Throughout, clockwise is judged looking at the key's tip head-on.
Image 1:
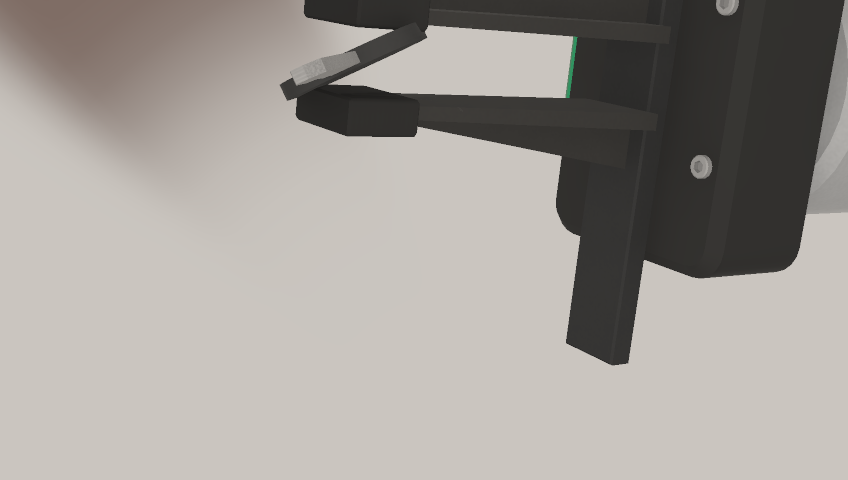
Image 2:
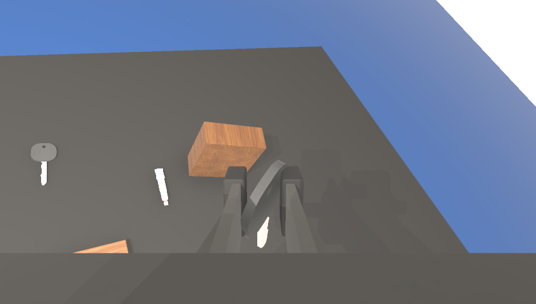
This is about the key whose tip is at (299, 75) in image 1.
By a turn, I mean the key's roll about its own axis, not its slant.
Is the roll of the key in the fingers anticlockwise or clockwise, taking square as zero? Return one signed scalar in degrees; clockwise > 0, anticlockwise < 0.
-31
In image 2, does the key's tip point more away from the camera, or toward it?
away
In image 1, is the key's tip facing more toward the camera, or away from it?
toward
